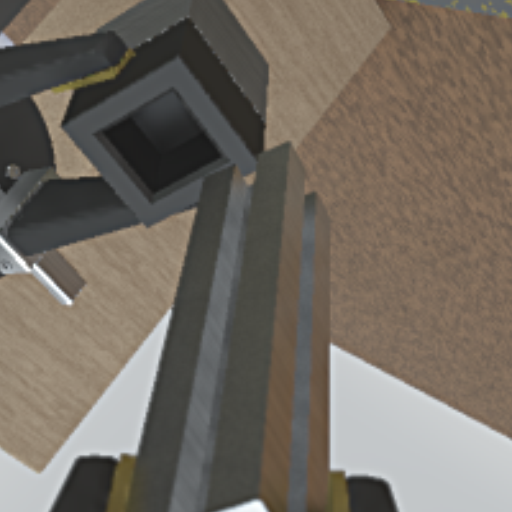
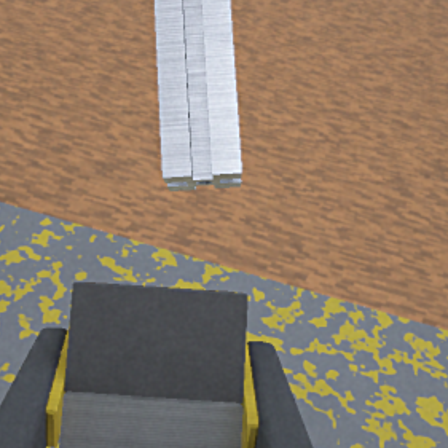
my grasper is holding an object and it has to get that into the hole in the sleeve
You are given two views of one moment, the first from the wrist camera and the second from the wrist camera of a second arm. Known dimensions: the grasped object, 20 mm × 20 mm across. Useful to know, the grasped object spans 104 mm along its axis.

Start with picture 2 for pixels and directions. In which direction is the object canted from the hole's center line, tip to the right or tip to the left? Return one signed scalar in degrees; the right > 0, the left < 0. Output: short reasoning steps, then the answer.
Tip at (203, 182)
50 mm back along its center line: (193, 7)
If it were straight, that would be at (213, 5)
The difference has a component of 19.8 px to the left
At about 3.59 px/mm, that's 19.8 / 3.59 = 5.5 mm
Its rear end leans asin(5.5 / 50) = 6° that way, so its tip points to the right
So: 6
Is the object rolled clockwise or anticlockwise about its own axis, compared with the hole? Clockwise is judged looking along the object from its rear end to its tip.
clockwise
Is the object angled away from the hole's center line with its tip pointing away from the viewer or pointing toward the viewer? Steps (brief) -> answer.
If it were straight, the object would be seen about 99° from end-on
It's seen about 101° from end-on
Its rear end leans 101 - 99 = 2° away from the viewer, so its tip points toward the viewer
So: toward
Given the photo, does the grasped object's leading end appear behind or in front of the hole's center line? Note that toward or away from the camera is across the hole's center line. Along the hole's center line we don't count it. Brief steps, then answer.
Picture 2: tip at (203, 182), hole at (160, 287)
Picture 1: tip at (267, 197), hole at (162, 147)
Let g be the gap along the axis, d the offset away from picture 2's camera, and s the offset to the right in picture 2
s ≈ 9.0 mm
In picture 2 it looks 28.3 mm out along the axis: 1.0 g = 28.3
In picture 1 it looks 23.9 mm across the axis (right is positive): 0.72 d + 0.7 s = 23.9
Solving: g = 28.3 mm, d = 24.4 mm
So: behind
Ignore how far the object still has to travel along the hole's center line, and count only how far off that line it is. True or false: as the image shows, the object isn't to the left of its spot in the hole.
True
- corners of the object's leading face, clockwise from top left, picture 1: (204, 176), (290, 140), (330, 218), (246, 252)
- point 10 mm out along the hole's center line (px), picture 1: (157, 170)
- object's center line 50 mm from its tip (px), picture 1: (251, 332)
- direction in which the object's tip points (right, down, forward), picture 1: [0.09, -0.48, 0.87]
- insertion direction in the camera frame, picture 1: [0.06, -0.58, 0.81]
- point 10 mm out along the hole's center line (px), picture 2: (163, 242)
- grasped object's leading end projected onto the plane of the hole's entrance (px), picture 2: (197, 289)
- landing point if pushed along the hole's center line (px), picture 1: (271, 130)
